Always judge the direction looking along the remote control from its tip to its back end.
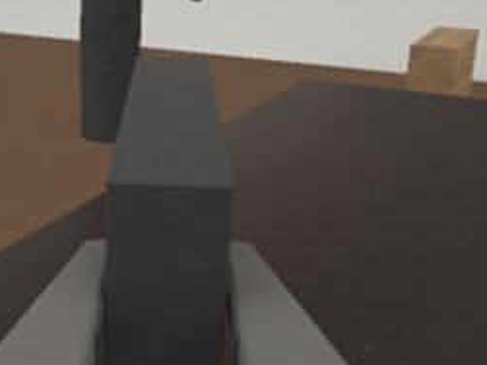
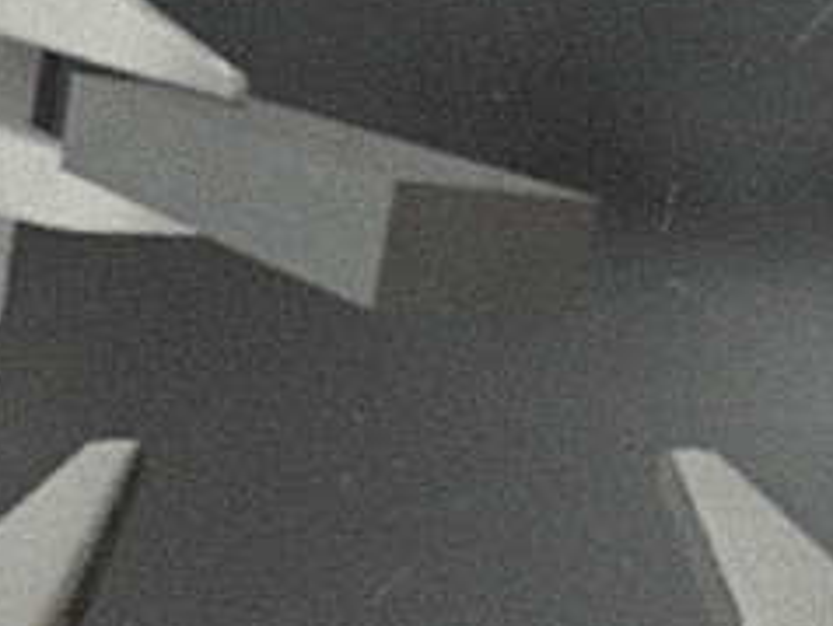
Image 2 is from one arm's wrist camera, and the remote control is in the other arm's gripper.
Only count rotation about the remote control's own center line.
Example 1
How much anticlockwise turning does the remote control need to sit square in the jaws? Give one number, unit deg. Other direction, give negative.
-2

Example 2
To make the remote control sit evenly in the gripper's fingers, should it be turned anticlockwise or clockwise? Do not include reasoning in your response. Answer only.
clockwise
